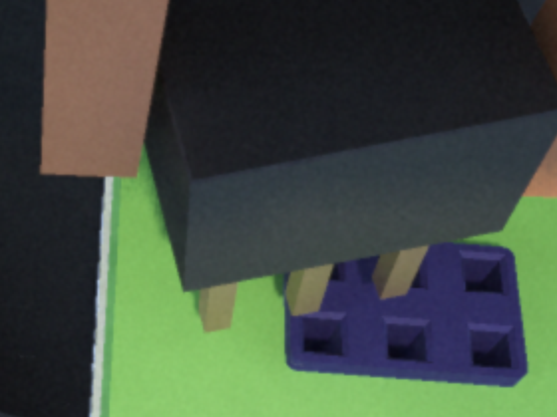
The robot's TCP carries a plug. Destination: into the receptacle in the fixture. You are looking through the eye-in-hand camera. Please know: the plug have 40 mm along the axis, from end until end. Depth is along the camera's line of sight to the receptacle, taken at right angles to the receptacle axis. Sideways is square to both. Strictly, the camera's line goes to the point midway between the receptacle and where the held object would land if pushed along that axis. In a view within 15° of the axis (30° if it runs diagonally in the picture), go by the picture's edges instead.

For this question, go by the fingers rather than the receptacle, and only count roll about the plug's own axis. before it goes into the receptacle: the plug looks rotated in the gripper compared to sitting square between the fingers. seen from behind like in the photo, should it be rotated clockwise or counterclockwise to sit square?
clockwise
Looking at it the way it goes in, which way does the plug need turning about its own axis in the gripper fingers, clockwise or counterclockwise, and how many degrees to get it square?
11.4° clockwise
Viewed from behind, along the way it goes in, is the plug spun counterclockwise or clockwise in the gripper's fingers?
counterclockwise
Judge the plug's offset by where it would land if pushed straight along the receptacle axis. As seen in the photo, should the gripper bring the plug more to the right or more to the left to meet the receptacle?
It should bring it more to the right.
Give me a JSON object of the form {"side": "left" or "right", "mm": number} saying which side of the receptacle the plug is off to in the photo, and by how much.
{"side": "left", "mm": 16.3}
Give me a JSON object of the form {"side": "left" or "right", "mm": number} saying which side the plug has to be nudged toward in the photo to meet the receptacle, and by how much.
{"side": "right", "mm": 16.3}
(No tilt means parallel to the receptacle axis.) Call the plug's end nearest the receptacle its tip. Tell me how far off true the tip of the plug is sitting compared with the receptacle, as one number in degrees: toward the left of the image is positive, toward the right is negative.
-6.2°
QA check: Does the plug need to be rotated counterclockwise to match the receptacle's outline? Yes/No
No
